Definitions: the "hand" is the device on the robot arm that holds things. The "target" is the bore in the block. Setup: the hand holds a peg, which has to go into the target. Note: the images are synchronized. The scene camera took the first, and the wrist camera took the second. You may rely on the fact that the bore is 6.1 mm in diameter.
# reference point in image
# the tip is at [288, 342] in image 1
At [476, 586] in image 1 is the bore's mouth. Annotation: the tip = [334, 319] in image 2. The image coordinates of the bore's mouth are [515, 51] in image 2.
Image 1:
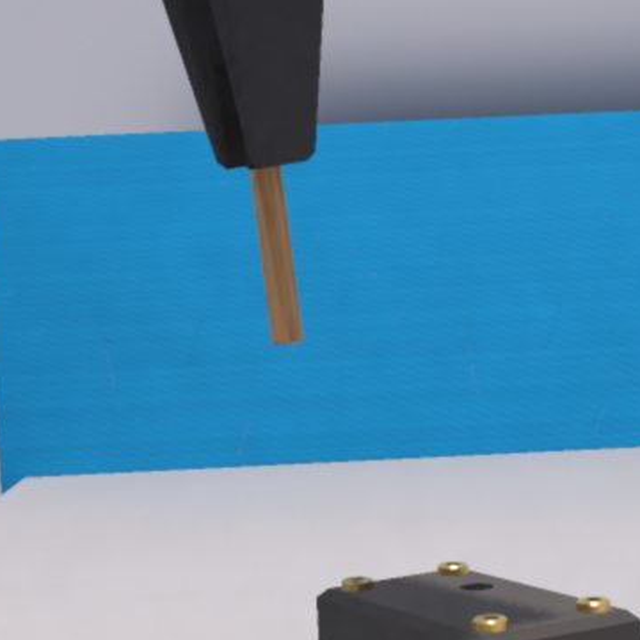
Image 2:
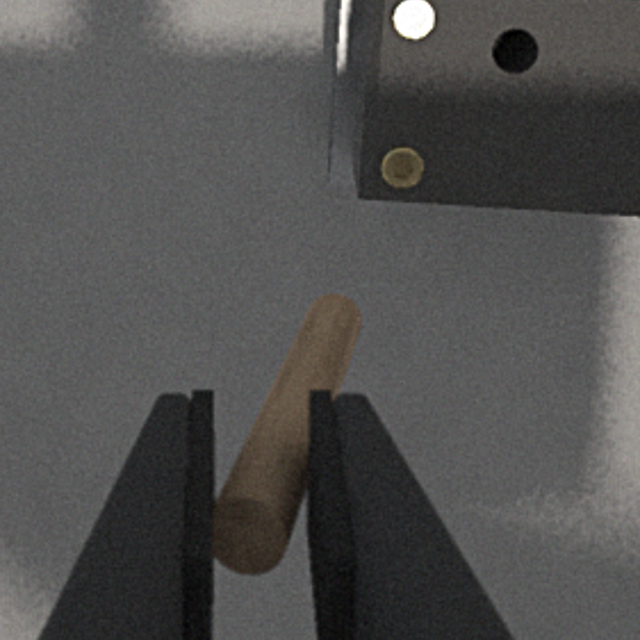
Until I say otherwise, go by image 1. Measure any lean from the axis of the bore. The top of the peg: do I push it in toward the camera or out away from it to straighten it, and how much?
In toward the camera, 8 degrees
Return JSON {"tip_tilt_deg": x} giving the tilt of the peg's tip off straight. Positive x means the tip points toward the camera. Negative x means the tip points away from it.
{"tip_tilt_deg": 8}
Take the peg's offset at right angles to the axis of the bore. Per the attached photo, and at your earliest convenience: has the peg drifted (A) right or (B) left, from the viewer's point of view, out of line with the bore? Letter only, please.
B
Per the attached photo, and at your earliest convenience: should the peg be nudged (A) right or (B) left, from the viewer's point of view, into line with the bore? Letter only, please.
A
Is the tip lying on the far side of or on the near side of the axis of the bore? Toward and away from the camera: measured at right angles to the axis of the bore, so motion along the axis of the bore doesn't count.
Far side
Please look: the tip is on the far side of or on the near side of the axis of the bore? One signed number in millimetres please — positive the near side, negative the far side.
-9
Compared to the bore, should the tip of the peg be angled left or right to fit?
Left.
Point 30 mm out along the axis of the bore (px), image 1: [470, 417]
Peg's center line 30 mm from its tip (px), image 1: [266, 176]
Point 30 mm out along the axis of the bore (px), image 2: [564, 87]
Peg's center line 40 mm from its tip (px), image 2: [251, 522]
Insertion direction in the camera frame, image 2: [0.06, -0.18, 0.98]
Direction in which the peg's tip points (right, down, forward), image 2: [0.22, -0.17, 0.96]
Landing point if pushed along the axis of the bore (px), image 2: [327, 205]
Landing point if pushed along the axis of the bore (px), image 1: [301, 585]
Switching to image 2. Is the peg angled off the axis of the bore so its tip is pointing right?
Yes
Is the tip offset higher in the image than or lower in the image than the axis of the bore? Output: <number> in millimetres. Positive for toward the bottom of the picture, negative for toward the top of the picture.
22
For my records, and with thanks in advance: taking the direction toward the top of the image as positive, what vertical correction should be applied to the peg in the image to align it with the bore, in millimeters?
+22 mm
